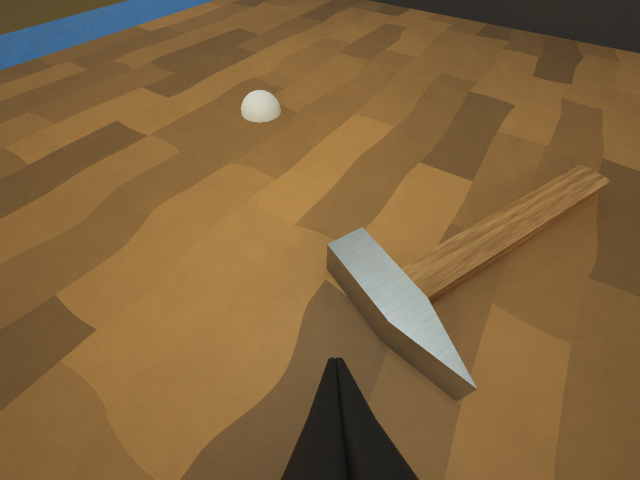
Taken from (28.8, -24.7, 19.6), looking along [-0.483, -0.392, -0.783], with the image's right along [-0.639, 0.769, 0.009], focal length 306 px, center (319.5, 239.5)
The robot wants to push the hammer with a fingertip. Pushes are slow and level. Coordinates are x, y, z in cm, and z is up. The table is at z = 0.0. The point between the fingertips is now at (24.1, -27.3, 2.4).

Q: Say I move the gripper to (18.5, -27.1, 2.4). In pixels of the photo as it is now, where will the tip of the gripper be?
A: (392, 292)

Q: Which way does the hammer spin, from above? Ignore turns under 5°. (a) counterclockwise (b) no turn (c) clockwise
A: b

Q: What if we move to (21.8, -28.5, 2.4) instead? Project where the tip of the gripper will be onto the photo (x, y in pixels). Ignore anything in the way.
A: (343, 317)
